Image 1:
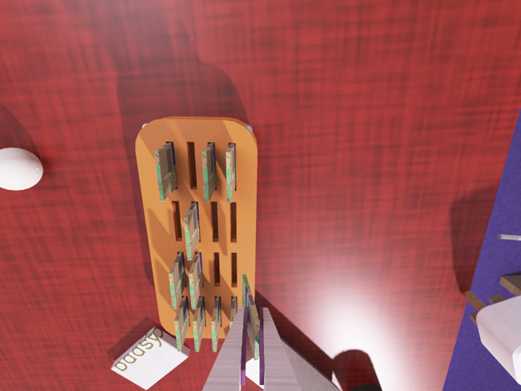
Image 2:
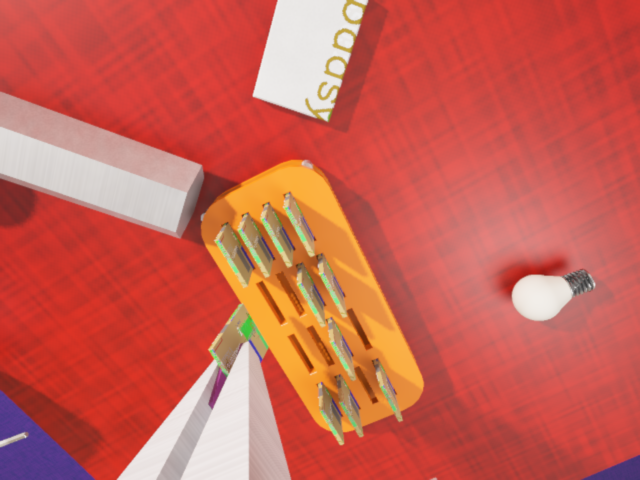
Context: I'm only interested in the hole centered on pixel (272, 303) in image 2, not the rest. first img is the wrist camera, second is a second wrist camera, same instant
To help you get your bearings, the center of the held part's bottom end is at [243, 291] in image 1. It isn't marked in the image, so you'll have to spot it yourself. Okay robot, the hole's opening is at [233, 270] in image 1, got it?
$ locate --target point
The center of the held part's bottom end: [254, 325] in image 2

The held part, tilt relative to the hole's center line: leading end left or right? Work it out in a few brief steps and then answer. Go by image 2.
Leading end at [254, 325]
30 mm back along its center line: [228, 370]
If it were straight, that would be at [245, 367]
The difference has a component of 16.6 px left
At about 2.64 px/mm, that's 16.6 / 2.64 = 6.3 mm
Its tail end leans asin(6.3 / 30) = 12° that way, so its leading end points right
Answer: right

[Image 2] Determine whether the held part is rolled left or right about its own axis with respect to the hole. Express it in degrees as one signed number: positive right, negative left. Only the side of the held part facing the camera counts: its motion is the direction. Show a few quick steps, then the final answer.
Across its leading end, its midline runs from [241, 303] to [267, 346]
Matched to the hole, that would run from [241, 303] to [267, 346]
So it's rolled about 0°
Answer: 0

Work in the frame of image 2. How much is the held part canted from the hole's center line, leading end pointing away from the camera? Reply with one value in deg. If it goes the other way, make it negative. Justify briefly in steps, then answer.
Leading end at [254, 325]
30 mm back along its center line: [228, 370]
If it were straight, that would be at [245, 367]
The difference has a component of 7.2 px away from the camera
At about 2.18 px/mm, that's 7.2 / 2.18 = 3.3 mm
Its tail end leans asin(3.3 / 30) = 6° that way, so its leading end points towards the camera
Answer: -6

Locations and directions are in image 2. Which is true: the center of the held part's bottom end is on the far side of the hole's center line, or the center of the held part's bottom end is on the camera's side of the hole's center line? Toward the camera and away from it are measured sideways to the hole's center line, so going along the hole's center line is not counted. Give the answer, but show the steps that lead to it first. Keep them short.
Image 2: leading end at [254, 325], hole at [272, 303]
Image 1: leading end at [243, 291], hole at [233, 270]
Let g be the gap along the axis, d the offset away from image 2's camera, and s the offset to the right in image 2
s ≈ -6.1 mm
In image 2 it looks 10.6 mm out along the axis: 0.48 g + 0.88 d + 0.03 s = 10.6
In image 1 it looks 10.1 mm out along the axis: 0.6 g - 0.69 d - 0.41 s = 10.1
Solving: g = 16.4 mm, d = 3.3 mm
Answer: far side
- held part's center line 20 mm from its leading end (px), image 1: [251, 320]
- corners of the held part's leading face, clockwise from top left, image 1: [241, 274], [245, 273], [245, 307], [241, 307]
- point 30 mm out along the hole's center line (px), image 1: [228, 307]
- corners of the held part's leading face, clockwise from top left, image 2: [239, 304], [243, 303], [269, 346], [265, 347]
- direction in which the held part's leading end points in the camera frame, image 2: [0.20, -0.39, 0.90]
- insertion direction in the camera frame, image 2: [-0.03, -0.34, 0.94]
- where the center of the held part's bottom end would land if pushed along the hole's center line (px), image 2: [258, 307]
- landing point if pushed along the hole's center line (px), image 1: [245, 272]

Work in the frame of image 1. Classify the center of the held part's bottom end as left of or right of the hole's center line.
right

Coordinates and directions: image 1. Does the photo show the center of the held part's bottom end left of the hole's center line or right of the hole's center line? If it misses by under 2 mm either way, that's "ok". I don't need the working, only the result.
right
